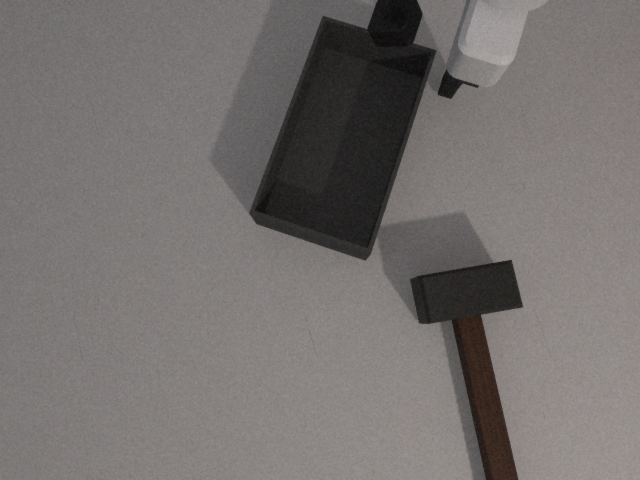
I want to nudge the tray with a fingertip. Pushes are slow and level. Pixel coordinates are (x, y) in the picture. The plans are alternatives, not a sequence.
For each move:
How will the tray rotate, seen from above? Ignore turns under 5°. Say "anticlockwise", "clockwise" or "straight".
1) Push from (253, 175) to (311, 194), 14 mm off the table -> anticlockwise
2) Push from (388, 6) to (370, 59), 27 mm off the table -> straight
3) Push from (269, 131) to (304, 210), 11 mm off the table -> anticlockwise
